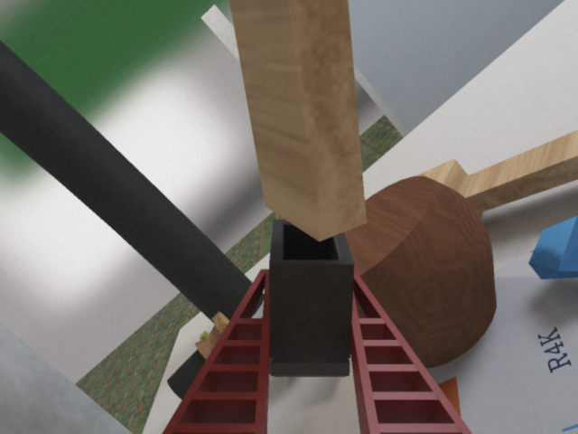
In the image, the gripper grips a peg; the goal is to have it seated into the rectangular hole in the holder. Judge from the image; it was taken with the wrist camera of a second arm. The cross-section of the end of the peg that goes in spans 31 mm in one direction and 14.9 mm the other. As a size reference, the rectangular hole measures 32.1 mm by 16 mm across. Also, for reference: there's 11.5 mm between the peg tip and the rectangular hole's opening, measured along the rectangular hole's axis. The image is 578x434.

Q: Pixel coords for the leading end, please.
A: (312, 214)
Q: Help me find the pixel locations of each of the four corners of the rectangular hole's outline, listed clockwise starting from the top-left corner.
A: (283, 222), (330, 222), (339, 259), (282, 259)
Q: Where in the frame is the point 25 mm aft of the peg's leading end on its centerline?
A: (301, 128)
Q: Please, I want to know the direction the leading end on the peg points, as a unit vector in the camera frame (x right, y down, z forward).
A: [0.14, 0.90, 0.41]
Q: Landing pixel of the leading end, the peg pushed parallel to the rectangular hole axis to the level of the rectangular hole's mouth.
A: (311, 251)
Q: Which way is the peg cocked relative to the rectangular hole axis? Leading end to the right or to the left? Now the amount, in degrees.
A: 7.7° right
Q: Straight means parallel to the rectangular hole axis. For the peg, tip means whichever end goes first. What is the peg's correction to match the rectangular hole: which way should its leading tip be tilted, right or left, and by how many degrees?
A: Left, 7.7 degrees
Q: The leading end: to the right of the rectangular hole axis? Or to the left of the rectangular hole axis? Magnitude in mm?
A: 1 mm right
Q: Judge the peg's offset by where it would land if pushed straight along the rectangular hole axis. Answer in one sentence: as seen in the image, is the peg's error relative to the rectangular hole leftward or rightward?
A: Its error is rightward.
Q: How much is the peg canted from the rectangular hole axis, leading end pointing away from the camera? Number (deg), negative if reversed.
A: 7.1
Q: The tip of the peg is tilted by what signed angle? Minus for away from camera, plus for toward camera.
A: -7.1°
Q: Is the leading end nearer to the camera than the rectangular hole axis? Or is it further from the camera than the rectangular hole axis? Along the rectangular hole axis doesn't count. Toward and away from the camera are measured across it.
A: nearer
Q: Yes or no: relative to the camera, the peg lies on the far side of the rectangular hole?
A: No
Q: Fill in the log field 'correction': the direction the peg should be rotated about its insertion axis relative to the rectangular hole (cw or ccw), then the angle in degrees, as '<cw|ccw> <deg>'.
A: cw 28.4
